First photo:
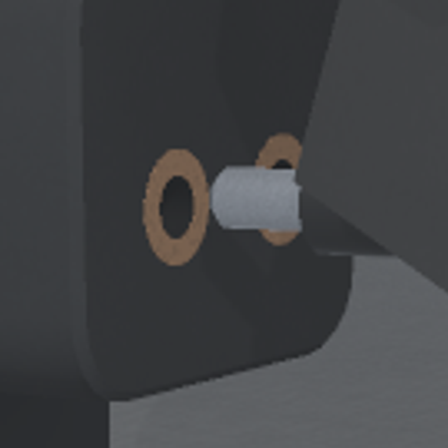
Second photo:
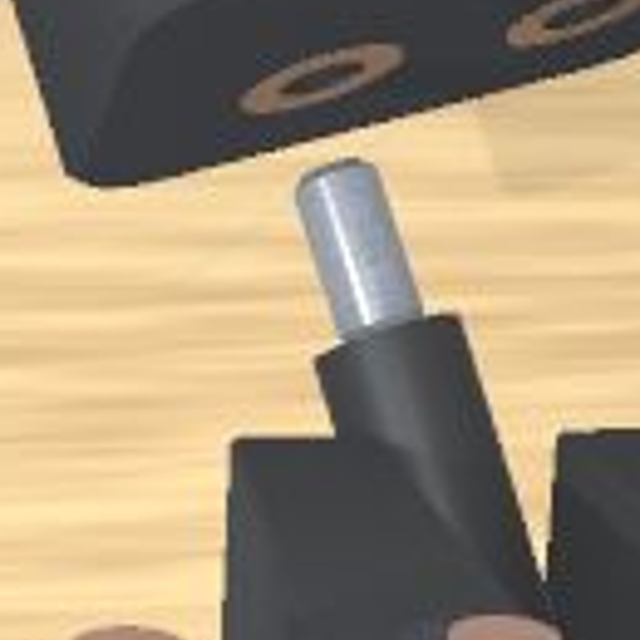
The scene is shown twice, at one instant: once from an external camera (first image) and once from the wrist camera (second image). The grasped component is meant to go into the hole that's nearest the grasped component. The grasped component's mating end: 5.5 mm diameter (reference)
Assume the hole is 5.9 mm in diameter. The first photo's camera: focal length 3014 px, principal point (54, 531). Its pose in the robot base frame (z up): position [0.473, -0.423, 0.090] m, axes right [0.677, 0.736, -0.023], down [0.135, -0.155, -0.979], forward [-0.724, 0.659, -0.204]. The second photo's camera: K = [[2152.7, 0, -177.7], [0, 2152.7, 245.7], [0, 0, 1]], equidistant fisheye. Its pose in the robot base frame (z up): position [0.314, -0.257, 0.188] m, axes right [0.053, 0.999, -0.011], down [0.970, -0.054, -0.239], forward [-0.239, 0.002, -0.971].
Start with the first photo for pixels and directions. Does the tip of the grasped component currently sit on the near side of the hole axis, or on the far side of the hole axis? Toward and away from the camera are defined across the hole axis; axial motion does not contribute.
near side
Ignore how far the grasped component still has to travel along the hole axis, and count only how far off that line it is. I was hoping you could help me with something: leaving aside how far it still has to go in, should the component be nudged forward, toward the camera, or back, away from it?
back
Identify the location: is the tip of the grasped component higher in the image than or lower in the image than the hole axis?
higher
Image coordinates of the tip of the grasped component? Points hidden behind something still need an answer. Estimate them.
(221, 197)
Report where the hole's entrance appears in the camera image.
(176, 207)
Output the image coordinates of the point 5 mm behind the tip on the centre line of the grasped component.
(268, 199)
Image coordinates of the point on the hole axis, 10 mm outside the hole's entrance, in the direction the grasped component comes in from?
(268, 211)
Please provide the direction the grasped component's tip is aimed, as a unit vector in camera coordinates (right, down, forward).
[-0.81, -0.09, 0.57]
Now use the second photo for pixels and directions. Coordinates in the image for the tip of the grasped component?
(330, 169)
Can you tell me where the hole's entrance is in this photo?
(322, 79)
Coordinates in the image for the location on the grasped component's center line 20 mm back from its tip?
(430, 480)
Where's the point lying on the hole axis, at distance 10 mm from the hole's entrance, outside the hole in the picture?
(371, 228)
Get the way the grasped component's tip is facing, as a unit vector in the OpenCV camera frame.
[-0.26, -0.94, 0.24]
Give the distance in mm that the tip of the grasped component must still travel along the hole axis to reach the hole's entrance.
6.0 mm
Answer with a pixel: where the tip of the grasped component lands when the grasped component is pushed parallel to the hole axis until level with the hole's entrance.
(300, 79)
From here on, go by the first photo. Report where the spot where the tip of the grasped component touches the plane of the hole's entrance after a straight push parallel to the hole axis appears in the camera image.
(166, 195)
